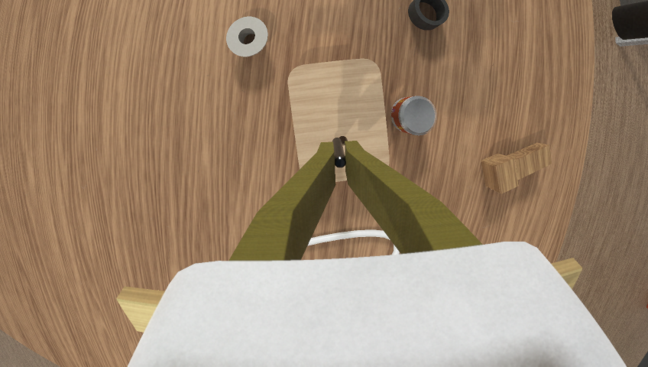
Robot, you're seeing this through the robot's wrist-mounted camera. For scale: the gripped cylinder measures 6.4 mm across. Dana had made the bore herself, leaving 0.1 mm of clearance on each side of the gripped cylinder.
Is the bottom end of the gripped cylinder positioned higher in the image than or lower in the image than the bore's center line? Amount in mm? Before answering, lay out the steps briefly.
Tip at (336, 141), bore at (342, 140)
Gap along the axis ≈ 4.9 mm
Pushed straight in, it lands at (336, 141)
Its miss has a component of 0.3 px down in the image
Scale that way ≈ 1.47 px/mm
Offset = 0.3 / 1.47 = 0.2 mm
Answer: lower, 0.2 mm
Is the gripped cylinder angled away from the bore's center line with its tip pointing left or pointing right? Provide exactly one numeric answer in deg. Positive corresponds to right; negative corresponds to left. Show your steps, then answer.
Tip at (336, 141)
30 mm back along its center line: (339, 157)
If it were straight, that would be at (341, 147)
The difference has a component of 1.7 px left
At about 1.77 px/mm, that's 1.7 / 1.77 = 1.0 mm
Its back end leans asin(1.0 / 30) = 2° that way, so its tip points right
Answer: 2
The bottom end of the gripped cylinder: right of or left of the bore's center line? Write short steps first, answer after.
Tip at (336, 141), bore at (342, 140)
Gap along the axis ≈ 4.9 mm
Pushed straight in, it lands at (336, 141)
Its miss has a component of 6.3 px left
Scale that way ≈ 1.47 px/mm
Offset = 6.3 / 1.47 = 4.3 mm
Answer: left
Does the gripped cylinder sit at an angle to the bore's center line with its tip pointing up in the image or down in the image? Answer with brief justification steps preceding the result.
Tip at (336, 141)
30 mm back along its center line: (339, 157)
If it were straight, that would be at (341, 147)
The difference has a component of 10.1 px down in the image
At about 1.76 px/mm, that's 10.1 / 1.76 = 5.7 mm
Its back end leans asin(5.7 / 30) = 11° that way, so its tip points up in the image
Answer: up
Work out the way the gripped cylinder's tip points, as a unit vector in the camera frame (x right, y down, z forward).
[-0.01, -0.42, 0.91]
